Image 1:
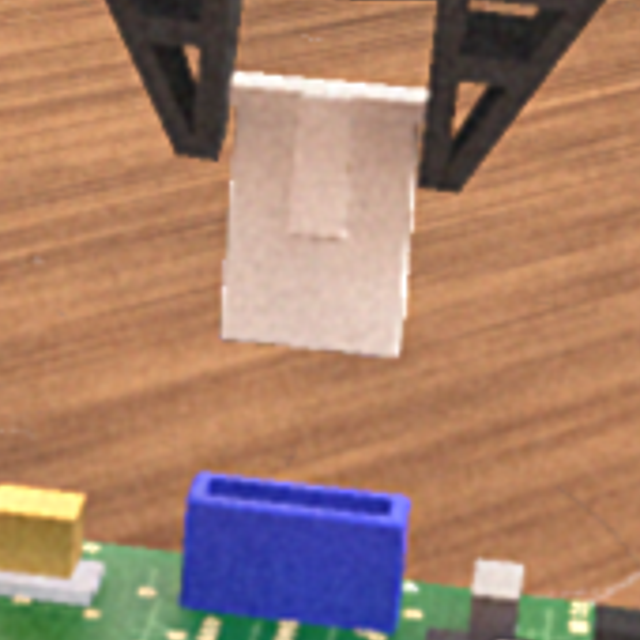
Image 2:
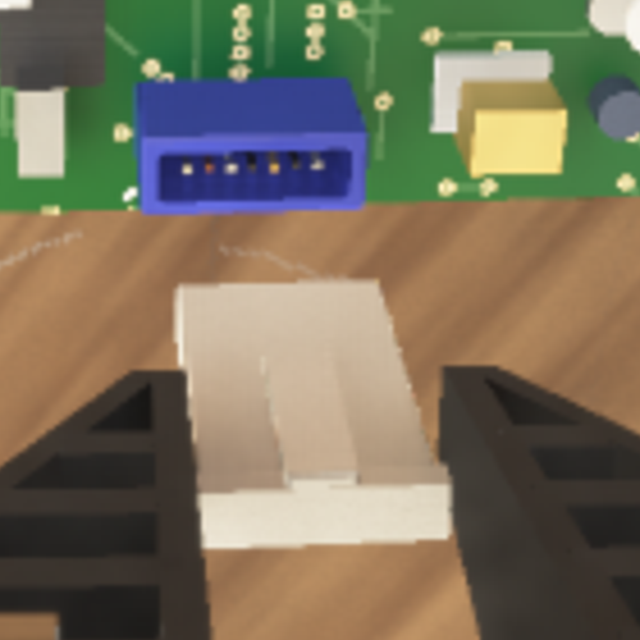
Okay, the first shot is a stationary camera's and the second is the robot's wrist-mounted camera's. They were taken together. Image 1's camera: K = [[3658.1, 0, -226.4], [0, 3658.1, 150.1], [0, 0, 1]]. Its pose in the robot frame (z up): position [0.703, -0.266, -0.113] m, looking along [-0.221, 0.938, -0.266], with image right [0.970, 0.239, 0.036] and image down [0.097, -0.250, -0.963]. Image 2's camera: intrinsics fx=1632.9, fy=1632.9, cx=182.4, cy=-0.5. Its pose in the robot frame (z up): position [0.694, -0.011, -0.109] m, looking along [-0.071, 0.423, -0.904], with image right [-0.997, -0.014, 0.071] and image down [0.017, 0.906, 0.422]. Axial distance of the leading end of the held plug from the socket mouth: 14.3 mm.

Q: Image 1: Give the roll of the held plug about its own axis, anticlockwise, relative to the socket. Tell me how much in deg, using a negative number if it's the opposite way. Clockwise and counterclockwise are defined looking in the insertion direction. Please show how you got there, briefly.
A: Across its leading end, its midline runs from [221, 333] to [399, 352]
Matched to the socket, that would run from [221, 333] to [399, 352]
So it's rolled about 0°
=> 0
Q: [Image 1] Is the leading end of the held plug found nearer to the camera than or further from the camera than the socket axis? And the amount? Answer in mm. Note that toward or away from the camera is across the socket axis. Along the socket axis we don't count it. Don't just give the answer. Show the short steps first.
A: Image 1: leading end at [310, 343], socket at [298, 497]
Image 2: leading end at [276, 303], socket at [254, 176]
Let g be the gap along the axis, d the offset away from image 1's camera, and s the offset to the right in image 1
s ≈ -0.1 mm
In image 1 it looks 14.7 mm out along the axis: 0.94 g + 0.35 d = 14.7
In image 2 it looks 10.7 mm out along the axis: 0.53 g + 0.84 d - 0.12 s = 10.7
Solving: g = 14.2 mm, d = 3.7 mm
=> 3.7 mm further
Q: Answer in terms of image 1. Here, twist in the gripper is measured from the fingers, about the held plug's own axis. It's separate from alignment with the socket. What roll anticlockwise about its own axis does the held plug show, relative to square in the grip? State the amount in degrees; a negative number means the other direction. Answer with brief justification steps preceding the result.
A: Across its leading end, its midline runs from [221, 333] to [399, 352]
Square in the fingers, that would run from [221, 333] to [399, 352]
So it's rolled about 0°
=> 0
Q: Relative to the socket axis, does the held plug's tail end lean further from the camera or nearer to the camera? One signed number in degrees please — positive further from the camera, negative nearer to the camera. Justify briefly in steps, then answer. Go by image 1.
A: Leading end at [310, 343]
20 mm back along its center line: [326, 141]
If it were straight, that would be at [326, 141]
The difference has a component of 0.0 px further from the camera
At about 2.71 px/mm, that's 0.0 / 2.71 = 0.0 mm
Its tail end leans asin(0.0 / 20) = 0° that way
=> 0
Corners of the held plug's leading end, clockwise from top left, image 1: [224, 326], [401, 345], [397, 359], [218, 340]
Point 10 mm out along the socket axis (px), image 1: [306, 398]
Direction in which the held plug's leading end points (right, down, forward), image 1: [-0.04, 0.96, 0.27]
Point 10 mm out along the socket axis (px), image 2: [267, 237]
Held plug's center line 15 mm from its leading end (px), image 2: [300, 420]
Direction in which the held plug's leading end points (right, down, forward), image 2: [-0.07, -0.42, 0.90]
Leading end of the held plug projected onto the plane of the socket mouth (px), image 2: [257, 210]
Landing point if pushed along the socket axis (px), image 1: [299, 483]
